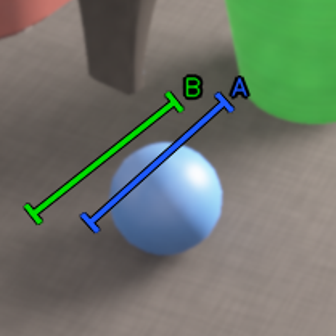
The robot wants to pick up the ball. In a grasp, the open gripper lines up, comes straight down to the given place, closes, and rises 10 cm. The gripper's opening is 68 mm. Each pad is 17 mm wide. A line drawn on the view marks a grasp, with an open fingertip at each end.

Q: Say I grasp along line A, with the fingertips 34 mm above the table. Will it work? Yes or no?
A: No
